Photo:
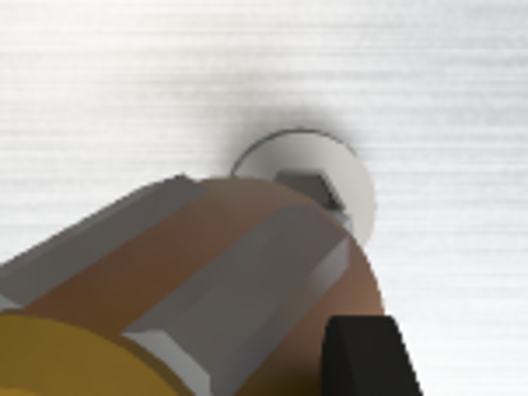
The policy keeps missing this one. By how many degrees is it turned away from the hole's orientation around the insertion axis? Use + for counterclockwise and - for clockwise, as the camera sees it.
-19°
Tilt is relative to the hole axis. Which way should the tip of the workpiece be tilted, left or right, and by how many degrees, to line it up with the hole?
Left, 15 degrees
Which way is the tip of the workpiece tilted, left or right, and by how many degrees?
Right, 15 degrees
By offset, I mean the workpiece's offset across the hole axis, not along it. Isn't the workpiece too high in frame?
No
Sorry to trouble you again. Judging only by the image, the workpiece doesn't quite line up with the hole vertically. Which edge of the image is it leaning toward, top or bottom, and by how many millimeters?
Bottom, 2.6 mm
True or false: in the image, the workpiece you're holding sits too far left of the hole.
False
